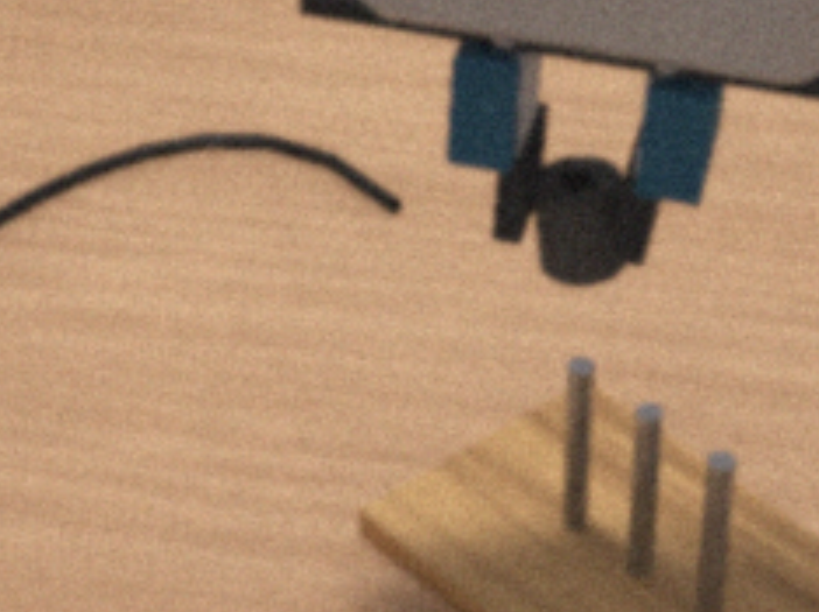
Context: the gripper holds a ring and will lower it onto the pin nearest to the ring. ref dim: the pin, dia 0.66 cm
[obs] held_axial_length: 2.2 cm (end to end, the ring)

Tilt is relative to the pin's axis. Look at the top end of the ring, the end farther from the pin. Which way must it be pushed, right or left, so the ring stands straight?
Right
